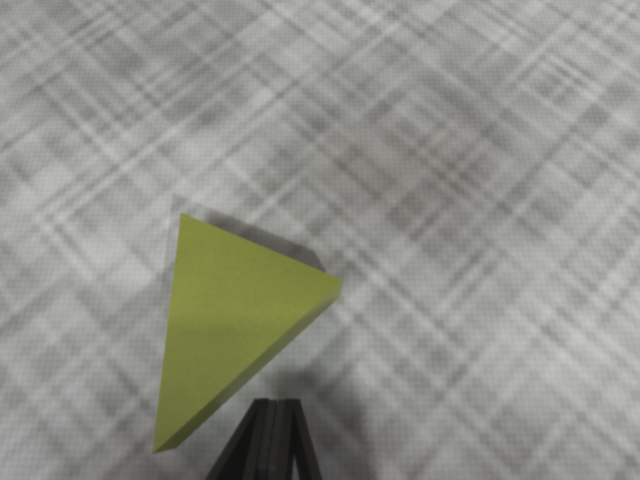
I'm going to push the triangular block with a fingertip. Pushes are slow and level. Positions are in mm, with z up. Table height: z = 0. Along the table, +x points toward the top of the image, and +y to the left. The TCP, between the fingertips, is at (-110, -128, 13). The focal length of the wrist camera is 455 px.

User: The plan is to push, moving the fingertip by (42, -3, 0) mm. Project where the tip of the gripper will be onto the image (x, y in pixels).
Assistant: (295, 248)

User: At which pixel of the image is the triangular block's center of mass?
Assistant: (233, 314)

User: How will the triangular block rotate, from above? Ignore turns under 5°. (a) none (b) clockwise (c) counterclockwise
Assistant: c
